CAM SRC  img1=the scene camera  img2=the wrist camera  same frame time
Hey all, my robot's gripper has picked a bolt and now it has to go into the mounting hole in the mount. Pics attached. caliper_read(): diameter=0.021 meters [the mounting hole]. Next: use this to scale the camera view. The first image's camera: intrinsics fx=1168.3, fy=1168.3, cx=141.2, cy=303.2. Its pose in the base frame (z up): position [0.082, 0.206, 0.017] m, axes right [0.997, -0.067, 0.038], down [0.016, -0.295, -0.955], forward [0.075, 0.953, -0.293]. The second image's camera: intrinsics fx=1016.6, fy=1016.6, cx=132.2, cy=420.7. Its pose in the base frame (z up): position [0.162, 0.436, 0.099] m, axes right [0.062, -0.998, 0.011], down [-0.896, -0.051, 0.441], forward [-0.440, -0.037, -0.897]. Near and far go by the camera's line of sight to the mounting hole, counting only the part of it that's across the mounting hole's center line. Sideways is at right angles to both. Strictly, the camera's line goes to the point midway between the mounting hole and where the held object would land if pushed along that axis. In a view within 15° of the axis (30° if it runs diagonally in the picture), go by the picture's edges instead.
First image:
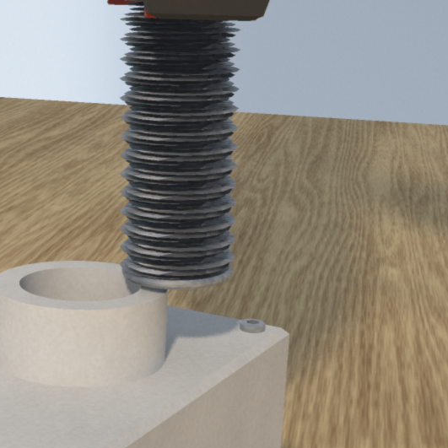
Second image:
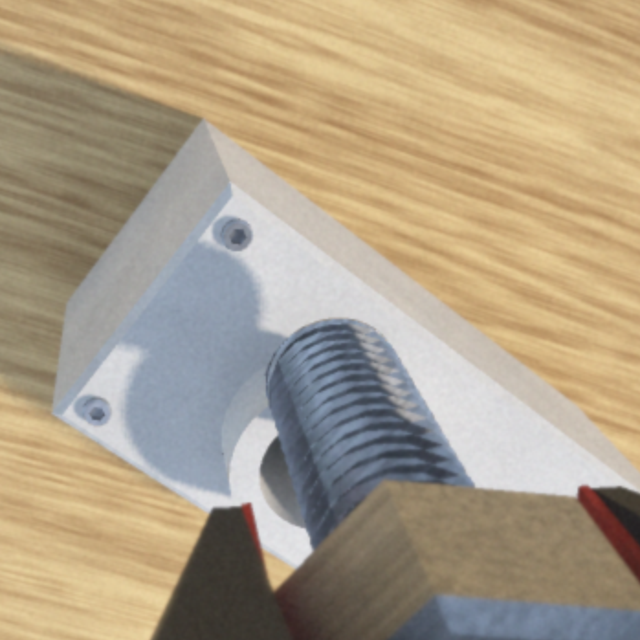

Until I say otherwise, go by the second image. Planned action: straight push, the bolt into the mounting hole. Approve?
Not yet. Move the bolt 6 mm left and 16 mm to the far side. Then guide it straight in.
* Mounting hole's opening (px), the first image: (80, 283)
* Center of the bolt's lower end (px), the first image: (176, 274)
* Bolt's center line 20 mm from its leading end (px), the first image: (178, 161)
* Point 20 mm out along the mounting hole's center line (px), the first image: (83, 168)
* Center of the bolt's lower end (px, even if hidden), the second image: (331, 376)
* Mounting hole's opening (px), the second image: (326, 473)
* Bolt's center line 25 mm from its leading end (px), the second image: (368, 463)
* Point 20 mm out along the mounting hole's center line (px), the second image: (352, 543)
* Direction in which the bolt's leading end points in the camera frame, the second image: [-0.02, -0.47, 0.88]
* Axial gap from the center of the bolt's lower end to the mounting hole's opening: 1 mm
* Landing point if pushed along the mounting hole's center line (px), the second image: (329, 373)
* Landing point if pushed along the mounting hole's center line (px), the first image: (176, 282)
